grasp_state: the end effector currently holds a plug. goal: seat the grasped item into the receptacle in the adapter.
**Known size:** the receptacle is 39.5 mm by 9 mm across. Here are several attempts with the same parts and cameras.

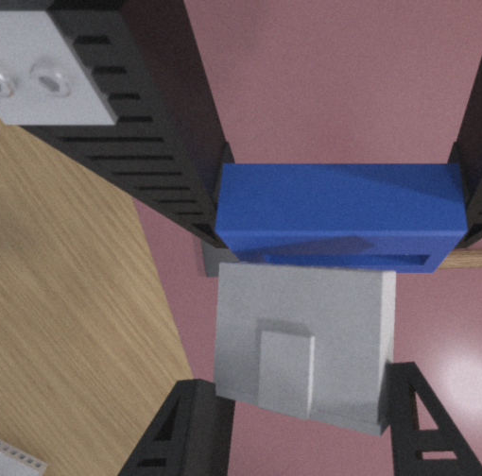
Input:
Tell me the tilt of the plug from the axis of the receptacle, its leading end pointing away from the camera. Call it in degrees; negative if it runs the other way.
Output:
-19
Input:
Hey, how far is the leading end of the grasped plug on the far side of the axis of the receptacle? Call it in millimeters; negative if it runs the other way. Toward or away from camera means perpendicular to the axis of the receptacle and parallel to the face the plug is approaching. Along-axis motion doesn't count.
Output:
-9.7
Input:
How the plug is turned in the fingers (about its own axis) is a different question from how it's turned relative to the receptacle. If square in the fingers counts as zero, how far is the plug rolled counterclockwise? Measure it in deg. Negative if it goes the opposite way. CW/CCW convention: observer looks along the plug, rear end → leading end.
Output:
12
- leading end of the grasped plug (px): (303, 265)
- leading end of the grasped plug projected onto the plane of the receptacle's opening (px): (303, 246)
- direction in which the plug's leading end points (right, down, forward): [0.04, -1.00, 0.04]
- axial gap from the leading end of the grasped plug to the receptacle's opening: 4.5 mm

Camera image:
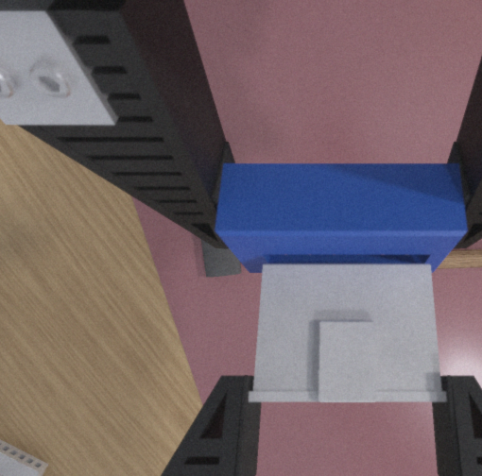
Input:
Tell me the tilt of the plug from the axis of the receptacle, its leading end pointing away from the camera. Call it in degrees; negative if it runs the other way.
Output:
0
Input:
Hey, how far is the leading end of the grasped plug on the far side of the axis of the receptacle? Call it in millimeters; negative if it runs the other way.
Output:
0.0
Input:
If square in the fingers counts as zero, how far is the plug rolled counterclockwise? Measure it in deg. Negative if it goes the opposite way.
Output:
0
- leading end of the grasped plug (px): (346, 268)
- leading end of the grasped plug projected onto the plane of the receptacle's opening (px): (346, 260)
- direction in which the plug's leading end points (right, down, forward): [0.00, -0.93, 0.36]
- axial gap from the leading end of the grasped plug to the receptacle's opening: 2.2 mm
